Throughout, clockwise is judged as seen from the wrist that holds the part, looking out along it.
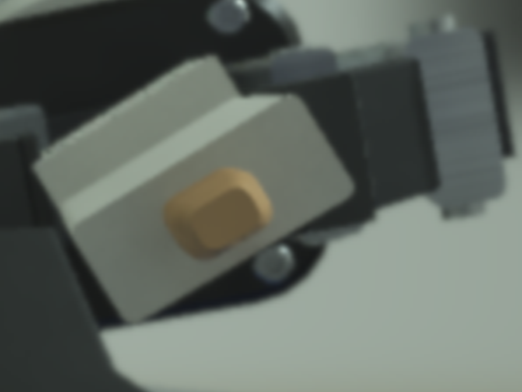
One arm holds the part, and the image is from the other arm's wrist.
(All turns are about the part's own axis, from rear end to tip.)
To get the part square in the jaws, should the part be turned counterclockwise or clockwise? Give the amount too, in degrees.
Counterclockwise, 21°
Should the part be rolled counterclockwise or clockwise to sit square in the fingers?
Counterclockwise
